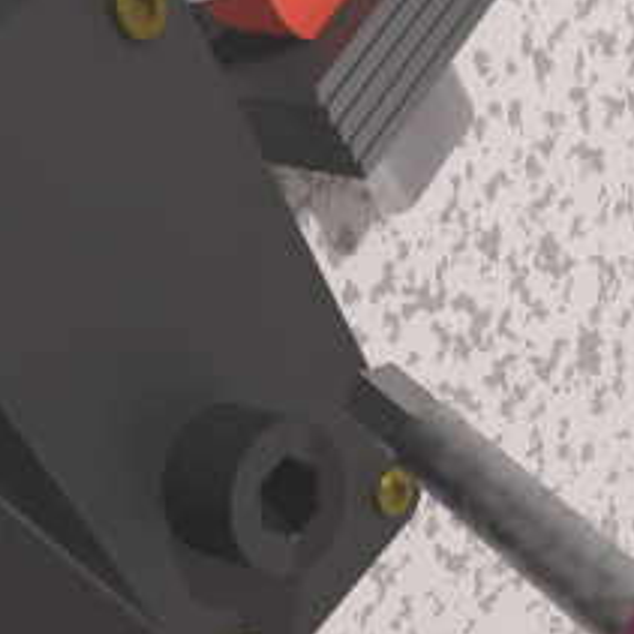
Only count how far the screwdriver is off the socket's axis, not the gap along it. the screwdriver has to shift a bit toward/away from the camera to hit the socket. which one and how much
toward, 2.2 mm
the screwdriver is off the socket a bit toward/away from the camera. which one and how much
away, 2.2 mm
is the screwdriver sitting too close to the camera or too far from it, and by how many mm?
too far from the camera, 2.2 mm
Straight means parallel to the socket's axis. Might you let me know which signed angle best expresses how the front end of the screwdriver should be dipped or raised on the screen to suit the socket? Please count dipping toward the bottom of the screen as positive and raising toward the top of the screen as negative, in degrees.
+18°
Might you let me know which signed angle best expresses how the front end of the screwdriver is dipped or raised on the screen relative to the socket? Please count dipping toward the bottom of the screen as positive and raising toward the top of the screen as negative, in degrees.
-18°
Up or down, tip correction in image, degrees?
Down 18°
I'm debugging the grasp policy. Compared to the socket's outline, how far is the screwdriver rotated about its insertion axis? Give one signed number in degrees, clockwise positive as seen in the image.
20°
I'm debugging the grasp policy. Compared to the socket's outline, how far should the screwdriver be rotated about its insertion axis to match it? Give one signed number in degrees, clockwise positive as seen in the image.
-20°
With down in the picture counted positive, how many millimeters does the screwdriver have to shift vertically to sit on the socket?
11.6 mm
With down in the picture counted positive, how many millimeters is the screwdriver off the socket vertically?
-11.6 mm
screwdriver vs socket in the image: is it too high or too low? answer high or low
high
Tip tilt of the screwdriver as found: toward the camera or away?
As found, the tip is tilted 12° away from the camera.
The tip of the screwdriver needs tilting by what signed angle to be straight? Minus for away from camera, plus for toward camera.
+12°
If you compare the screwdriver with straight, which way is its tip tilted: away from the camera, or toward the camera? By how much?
Away from the camera, 12 degrees
